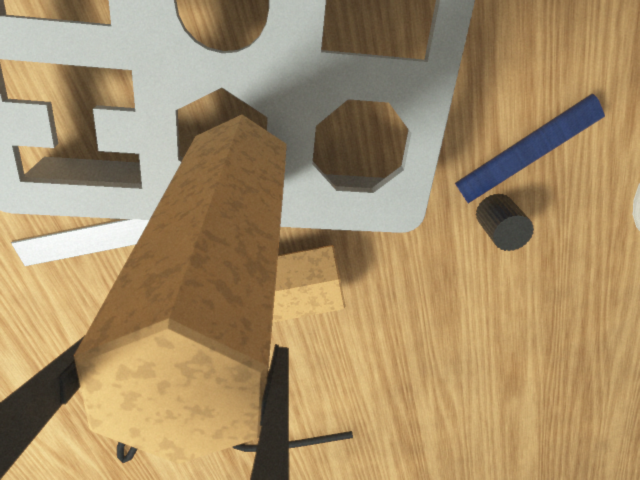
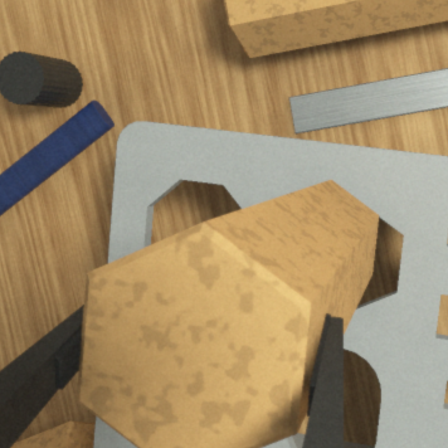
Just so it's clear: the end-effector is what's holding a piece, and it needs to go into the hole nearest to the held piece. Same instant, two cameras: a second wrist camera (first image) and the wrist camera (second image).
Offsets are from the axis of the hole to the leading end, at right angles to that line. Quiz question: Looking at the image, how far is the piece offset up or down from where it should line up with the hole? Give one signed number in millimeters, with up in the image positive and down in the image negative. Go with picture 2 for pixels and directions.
+8.1 mm
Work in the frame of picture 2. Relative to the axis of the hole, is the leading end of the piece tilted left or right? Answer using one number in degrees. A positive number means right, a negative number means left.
-3
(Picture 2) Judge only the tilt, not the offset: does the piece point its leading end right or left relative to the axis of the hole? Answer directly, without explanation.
Left
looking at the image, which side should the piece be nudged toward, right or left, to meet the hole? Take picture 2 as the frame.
right
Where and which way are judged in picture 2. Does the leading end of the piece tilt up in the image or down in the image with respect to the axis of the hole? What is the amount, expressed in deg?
0°
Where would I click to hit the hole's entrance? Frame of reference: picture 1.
x=222, y=139
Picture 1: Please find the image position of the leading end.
x=241, y=163
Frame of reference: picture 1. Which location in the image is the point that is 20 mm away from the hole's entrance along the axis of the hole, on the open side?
x=217, y=156
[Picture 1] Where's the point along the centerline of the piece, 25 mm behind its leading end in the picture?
x=233, y=189
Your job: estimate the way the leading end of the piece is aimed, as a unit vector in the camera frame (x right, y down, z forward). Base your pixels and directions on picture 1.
[-0.03, -0.52, 0.85]
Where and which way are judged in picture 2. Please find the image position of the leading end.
x=325, y=237
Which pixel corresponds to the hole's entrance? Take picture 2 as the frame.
x=350, y=257
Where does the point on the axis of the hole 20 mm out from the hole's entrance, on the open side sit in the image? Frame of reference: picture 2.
x=339, y=268
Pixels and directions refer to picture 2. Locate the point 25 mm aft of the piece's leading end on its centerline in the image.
x=311, y=249
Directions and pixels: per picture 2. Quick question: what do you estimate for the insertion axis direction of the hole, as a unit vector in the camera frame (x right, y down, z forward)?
[0.13, -0.07, 0.99]
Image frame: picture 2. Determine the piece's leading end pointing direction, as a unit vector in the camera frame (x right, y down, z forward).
[0.08, -0.06, 0.99]
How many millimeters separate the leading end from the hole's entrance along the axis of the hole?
7.1 mm
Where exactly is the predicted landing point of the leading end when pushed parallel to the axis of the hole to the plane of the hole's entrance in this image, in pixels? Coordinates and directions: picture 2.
x=329, y=234
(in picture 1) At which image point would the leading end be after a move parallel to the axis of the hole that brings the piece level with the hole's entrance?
x=242, y=156
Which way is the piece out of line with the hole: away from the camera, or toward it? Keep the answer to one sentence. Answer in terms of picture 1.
It is out of line away from the camera.
